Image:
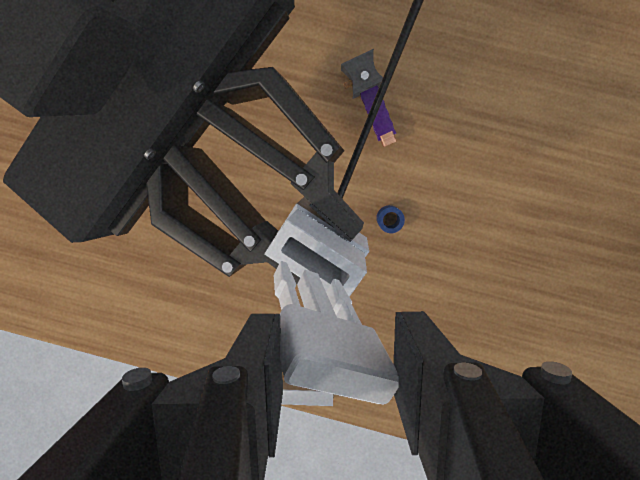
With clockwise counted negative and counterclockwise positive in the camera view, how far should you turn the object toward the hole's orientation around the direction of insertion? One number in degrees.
-8°
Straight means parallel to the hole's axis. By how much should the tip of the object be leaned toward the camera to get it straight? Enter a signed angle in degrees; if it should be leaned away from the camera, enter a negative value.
-7°
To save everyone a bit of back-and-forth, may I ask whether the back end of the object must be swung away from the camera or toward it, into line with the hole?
Toward
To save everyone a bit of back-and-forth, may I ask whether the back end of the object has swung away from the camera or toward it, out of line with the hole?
Away
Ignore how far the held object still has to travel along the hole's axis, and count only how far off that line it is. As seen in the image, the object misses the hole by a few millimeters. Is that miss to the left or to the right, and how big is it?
To the left, 1 mm
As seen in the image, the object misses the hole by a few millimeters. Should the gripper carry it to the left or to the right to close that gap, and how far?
To the right, 1 mm
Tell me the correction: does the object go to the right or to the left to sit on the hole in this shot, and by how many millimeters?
To the right, 1 millimeter
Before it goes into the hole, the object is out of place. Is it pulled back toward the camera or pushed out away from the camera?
Pushed out
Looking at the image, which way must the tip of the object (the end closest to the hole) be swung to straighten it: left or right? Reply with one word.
right
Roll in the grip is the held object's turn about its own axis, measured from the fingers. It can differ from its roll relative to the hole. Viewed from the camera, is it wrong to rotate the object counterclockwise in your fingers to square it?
No
